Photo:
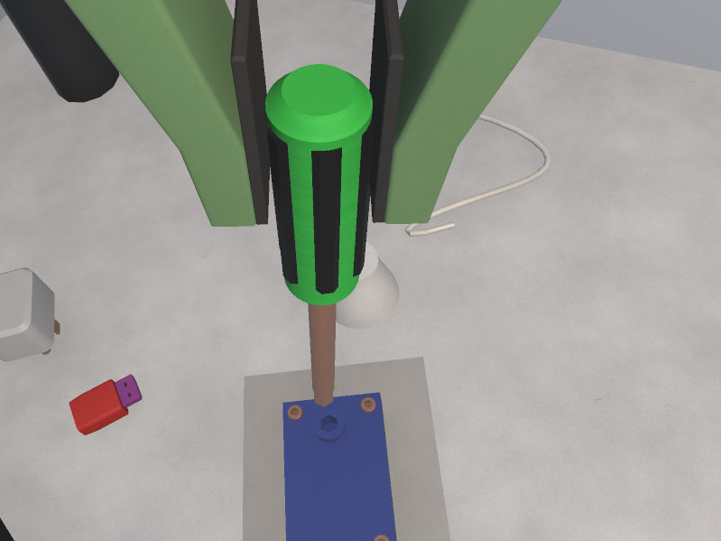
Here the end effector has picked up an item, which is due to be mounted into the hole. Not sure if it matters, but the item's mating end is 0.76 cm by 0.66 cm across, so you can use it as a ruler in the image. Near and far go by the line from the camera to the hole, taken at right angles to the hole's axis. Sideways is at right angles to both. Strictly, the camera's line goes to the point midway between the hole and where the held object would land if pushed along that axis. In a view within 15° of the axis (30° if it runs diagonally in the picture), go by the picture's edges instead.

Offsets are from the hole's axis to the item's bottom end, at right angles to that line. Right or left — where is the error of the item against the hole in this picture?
Right
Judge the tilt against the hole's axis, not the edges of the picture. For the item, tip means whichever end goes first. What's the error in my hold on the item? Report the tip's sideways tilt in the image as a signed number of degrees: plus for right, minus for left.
-7°
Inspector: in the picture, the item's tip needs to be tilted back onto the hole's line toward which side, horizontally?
Right
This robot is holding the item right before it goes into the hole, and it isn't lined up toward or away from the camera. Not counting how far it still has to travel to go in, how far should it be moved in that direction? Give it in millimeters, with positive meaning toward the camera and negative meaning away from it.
-4.9 mm
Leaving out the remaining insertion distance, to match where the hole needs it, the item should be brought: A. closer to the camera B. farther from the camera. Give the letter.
B
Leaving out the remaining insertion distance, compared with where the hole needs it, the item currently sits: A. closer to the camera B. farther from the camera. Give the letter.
A
